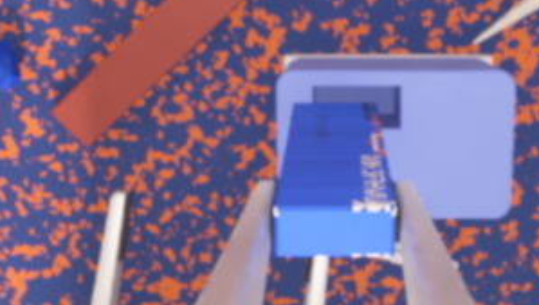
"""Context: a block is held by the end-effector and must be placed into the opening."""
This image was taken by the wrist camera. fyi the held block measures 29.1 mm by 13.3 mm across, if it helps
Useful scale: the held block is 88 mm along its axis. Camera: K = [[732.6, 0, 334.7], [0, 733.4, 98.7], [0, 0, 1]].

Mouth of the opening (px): (356, 107)
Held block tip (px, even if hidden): (335, 120)
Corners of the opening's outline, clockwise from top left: (312, 85), (401, 85), (400, 129), (312, 128)
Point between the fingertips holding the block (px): (335, 190)
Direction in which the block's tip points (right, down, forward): [0.00, -0.28, 0.96]
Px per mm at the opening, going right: 2.8
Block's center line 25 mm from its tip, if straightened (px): (334, 134)
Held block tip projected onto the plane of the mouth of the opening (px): (335, 119)

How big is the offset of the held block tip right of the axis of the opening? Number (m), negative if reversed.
-0.0077

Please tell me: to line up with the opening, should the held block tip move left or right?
Right

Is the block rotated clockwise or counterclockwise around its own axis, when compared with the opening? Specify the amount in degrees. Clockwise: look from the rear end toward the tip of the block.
0°

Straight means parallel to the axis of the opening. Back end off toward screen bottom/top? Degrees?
Toward screen bottom, 7°

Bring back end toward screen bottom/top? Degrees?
Toward screen top, 7°

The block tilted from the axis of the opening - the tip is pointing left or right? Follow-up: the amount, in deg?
0°

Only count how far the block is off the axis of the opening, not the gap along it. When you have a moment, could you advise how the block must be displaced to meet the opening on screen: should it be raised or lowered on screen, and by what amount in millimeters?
Raised, 4.3 mm

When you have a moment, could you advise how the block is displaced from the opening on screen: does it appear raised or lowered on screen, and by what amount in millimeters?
Lowered, 4.3 mm
